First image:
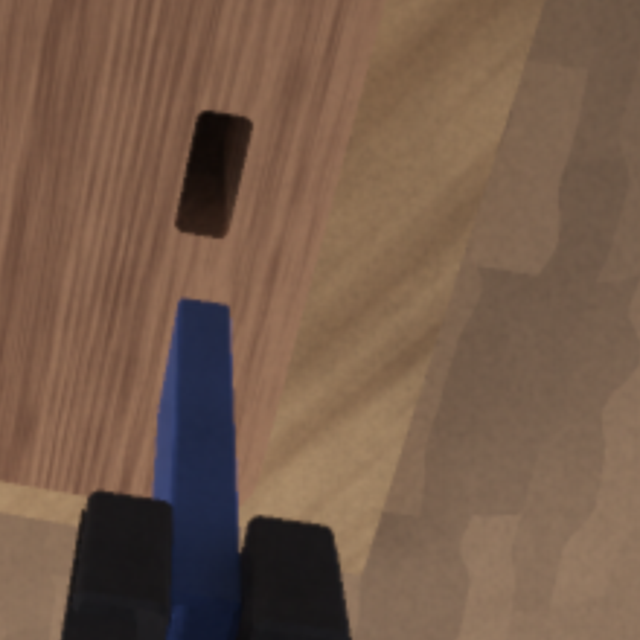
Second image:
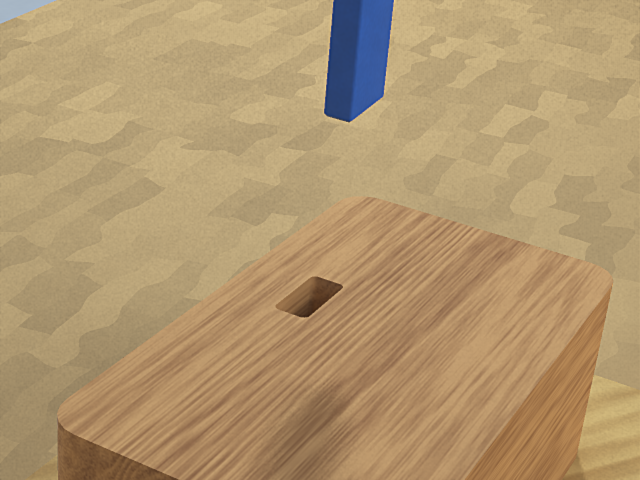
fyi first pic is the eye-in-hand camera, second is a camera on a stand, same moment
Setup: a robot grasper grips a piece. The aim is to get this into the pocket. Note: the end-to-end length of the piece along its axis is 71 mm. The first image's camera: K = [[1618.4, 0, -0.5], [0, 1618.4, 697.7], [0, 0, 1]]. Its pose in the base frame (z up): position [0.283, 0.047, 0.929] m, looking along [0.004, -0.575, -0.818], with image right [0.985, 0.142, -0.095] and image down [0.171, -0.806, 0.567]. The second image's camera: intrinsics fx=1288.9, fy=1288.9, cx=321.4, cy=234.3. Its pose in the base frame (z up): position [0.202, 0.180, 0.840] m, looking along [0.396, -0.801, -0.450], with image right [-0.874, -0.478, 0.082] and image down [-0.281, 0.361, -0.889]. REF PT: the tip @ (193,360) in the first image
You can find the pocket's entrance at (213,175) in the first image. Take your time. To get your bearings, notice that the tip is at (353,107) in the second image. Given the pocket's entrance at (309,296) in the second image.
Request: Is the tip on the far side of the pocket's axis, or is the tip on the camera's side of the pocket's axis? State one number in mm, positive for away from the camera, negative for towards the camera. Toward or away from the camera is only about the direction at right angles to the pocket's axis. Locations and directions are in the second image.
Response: 9.1
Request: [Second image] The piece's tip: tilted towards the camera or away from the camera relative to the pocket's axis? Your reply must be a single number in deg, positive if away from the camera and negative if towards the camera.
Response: 3
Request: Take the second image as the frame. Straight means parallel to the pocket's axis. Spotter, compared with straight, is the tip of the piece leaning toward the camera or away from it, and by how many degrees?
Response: Away from the camera, 3°
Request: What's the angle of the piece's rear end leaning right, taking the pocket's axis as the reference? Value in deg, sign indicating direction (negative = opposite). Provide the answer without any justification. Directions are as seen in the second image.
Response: 0
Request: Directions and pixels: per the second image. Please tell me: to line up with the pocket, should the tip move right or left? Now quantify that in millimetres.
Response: left, 5.0 mm
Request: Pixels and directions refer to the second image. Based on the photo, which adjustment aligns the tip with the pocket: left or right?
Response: left
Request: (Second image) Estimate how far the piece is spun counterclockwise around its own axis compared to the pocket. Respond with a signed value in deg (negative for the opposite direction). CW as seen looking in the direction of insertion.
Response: 2
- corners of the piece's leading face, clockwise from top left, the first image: (183,301), (224,307), (202,416), (163,410)
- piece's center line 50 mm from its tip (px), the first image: (190,557)
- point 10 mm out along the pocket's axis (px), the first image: (214,200)
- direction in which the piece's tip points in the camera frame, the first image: [0.11, -0.53, 0.84]
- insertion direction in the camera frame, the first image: [0.10, -0.57, 0.82]
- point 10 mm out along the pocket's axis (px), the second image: (313,250)
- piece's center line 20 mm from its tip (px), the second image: (363,5)
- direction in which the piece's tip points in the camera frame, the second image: [-0.08, 0.87, 0.49]
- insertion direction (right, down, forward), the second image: [-0.08, 0.89, 0.45]
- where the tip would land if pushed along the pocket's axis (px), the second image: (337,276)
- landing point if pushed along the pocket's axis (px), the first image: (192,252)
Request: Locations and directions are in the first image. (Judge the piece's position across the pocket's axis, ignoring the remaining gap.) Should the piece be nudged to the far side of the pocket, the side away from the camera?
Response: No
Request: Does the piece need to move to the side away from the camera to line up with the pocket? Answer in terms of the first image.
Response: No
